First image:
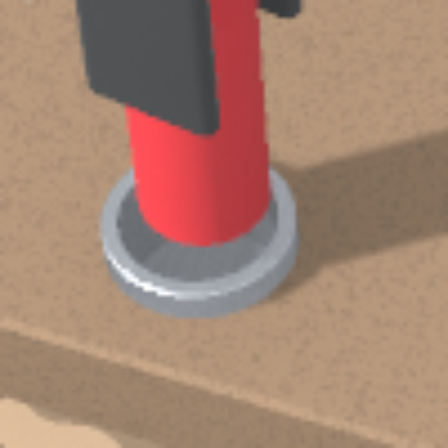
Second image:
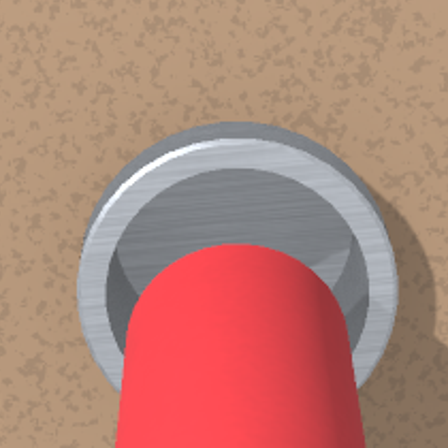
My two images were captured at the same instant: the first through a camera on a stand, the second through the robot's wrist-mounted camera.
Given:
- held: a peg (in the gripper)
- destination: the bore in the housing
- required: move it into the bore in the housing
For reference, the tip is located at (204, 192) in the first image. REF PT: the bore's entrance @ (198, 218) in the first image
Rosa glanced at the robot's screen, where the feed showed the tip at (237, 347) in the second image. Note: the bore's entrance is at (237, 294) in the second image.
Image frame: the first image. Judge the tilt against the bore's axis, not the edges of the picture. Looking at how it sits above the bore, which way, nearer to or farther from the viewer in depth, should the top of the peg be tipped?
Away from the viewer
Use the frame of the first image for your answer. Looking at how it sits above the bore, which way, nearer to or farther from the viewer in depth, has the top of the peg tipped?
Toward the viewer
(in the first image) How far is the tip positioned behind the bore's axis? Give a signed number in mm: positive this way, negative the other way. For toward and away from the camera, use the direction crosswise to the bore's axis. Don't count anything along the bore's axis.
-1
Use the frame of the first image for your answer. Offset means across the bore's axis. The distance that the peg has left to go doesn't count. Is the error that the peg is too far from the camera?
No
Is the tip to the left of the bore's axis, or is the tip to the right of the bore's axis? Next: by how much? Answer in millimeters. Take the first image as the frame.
right, 1 mm
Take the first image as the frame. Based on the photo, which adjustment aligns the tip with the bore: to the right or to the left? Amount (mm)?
left, 1 mm
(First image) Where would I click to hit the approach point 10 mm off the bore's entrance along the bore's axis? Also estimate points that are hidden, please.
(190, 170)
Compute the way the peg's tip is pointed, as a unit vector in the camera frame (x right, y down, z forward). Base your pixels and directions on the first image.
[-0.03, 0.48, 0.88]
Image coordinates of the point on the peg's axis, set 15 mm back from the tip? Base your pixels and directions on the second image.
(240, 442)
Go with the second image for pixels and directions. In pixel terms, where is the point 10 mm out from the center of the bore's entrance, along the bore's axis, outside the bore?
(240, 343)
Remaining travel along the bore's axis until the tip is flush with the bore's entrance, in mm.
7 mm
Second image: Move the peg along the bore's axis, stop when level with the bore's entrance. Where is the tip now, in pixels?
(235, 315)
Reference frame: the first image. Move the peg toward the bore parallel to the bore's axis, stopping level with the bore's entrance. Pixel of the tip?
(209, 223)
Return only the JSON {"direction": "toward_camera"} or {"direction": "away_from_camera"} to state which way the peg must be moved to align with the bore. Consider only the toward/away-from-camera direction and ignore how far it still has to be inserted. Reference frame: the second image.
{"direction": "toward_camera"}
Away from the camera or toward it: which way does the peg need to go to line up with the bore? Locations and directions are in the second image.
toward
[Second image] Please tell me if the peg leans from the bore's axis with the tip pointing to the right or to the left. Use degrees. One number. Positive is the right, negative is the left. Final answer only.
1
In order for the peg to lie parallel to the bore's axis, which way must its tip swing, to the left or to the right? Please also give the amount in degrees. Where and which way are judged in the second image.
left, 1 deg
